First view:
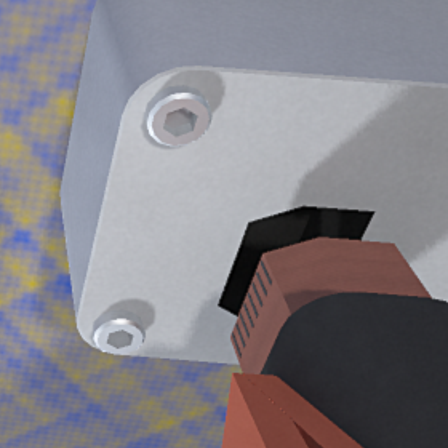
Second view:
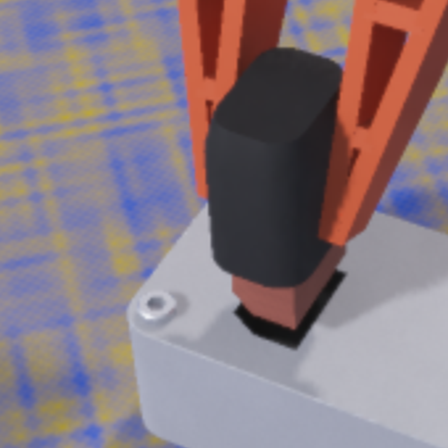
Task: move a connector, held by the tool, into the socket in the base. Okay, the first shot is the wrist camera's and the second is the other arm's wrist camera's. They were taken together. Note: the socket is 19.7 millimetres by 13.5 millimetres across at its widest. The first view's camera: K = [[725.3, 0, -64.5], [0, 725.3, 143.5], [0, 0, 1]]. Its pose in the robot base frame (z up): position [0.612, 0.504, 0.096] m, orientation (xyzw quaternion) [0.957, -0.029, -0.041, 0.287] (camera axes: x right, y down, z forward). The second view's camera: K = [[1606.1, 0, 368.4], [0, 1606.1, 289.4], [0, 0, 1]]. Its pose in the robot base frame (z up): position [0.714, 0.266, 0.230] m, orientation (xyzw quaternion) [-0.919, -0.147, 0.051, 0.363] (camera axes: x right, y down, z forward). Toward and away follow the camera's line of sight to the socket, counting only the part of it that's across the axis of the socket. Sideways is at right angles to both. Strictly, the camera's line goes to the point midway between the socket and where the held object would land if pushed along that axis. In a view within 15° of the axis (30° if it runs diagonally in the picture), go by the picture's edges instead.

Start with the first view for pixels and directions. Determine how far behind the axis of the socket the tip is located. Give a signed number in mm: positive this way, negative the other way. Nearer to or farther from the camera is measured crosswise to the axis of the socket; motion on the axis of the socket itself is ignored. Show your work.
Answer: The first view: tip at (302, 300), socket at (288, 270)
The second view: tip at (286, 279), socket at (287, 298)
Let g be the gap along the axis, d the offset away from the first view's camera, and s the offset to the right in the first view
s ≈ -0.1 mm
In the first view it looks 3.7 mm out along the axis: 0.73 g + 0.68 d = 3.7
In the second view it looks 3.3 mm out along the axis: 0.68 g - 0.73 d + 0.08 s = 3.3
Solving: g = 5.0 mm, d = 0.1 mm
Answer: 0.1
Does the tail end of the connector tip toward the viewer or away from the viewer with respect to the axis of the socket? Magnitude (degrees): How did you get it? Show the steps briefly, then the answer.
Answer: If it were straight, the connector would be seen about 49° from end-on
It's seen about 49° from end-on
Its tail end leans 49 - 49 = 0°
Answer: 0°
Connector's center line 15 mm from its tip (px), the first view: (356, 410)
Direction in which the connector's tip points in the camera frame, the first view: [0.06, -0.55, 0.83]
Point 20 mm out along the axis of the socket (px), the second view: (284, 214)
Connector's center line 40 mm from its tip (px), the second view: (280, 96)
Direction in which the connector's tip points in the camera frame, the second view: [-0.01, 0.68, 0.73]
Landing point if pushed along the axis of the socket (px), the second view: (286, 298)
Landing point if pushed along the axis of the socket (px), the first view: (287, 270)
